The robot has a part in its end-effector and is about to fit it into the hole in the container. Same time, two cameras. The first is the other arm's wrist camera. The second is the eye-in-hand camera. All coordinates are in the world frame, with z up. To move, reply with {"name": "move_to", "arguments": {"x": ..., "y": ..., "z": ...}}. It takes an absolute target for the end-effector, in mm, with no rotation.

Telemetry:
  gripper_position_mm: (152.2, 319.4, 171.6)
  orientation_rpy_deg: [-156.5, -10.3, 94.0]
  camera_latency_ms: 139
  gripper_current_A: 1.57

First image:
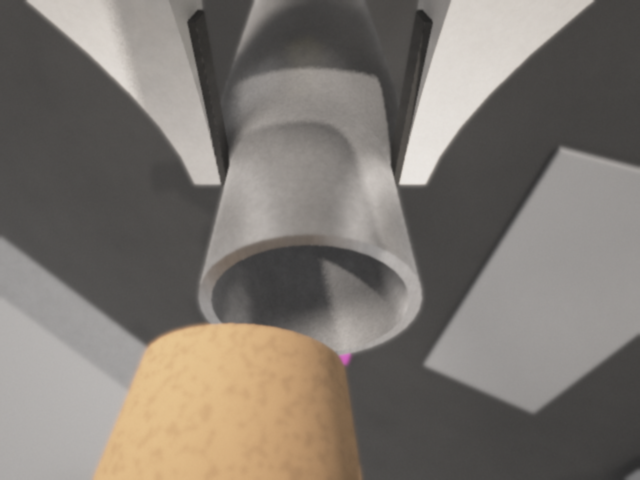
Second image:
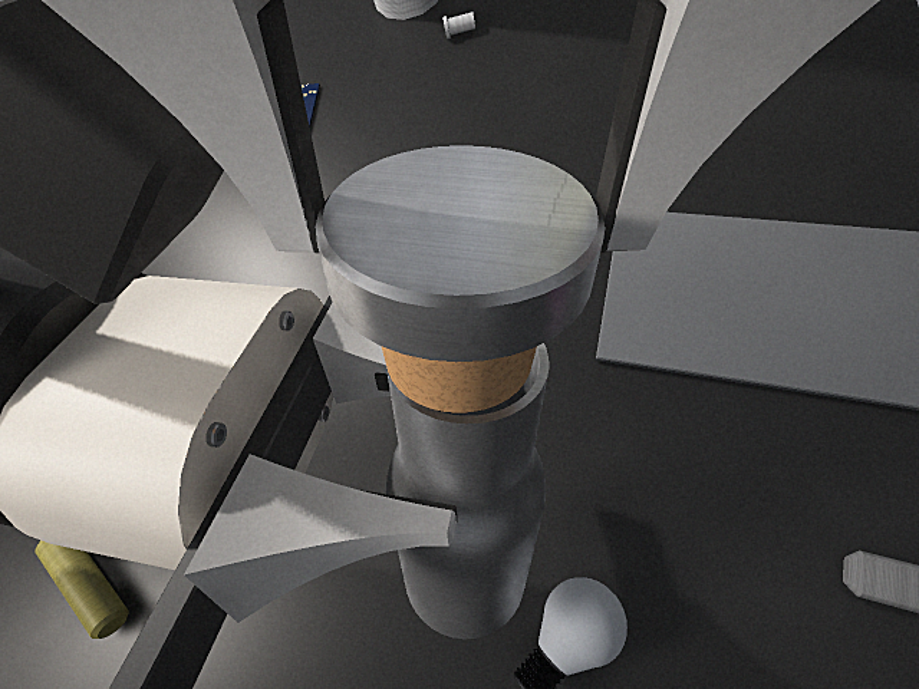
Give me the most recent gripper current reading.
1.57 A
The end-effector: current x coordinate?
152.2
